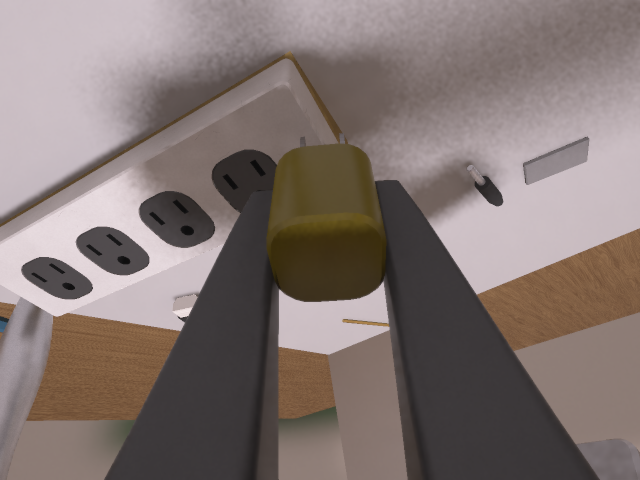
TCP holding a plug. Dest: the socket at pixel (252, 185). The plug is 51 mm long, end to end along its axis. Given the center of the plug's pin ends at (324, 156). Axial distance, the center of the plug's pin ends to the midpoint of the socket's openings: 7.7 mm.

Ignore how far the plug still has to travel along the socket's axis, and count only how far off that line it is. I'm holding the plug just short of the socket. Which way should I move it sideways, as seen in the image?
Left.

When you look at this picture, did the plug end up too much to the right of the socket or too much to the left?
right

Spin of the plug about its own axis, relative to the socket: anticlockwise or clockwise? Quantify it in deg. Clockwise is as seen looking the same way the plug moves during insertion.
23 degrees clockwise

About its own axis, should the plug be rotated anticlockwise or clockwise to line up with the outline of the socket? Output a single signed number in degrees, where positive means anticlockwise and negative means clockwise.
23

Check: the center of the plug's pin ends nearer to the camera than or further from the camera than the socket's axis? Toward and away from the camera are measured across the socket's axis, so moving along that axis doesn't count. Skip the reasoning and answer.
Nearer

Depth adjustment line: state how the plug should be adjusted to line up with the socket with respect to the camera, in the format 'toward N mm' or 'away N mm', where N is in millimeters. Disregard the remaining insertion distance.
away 20.5 mm

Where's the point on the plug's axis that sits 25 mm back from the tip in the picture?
(325, 201)

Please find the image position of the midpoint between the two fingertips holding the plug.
(325, 193)

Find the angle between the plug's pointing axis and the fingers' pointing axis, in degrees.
13

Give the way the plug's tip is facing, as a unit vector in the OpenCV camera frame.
[-0.01, -0.68, 0.73]

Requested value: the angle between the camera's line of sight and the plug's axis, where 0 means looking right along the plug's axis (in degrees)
31

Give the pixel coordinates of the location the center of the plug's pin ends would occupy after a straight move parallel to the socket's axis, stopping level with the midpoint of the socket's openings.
(323, 145)

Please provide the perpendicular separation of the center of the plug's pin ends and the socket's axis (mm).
32.2
